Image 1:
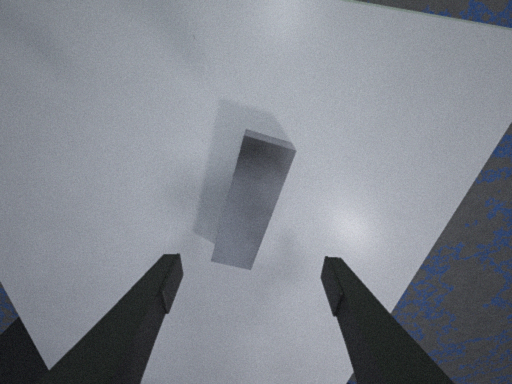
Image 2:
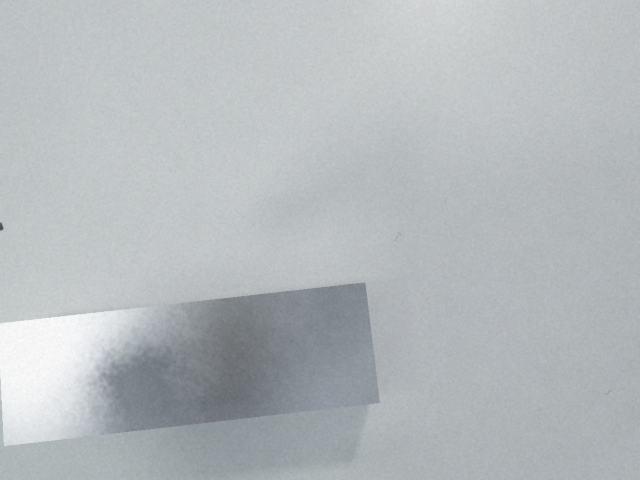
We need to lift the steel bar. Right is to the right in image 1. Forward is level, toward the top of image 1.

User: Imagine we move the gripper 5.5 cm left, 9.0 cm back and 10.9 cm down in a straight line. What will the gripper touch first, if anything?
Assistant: The steel bar
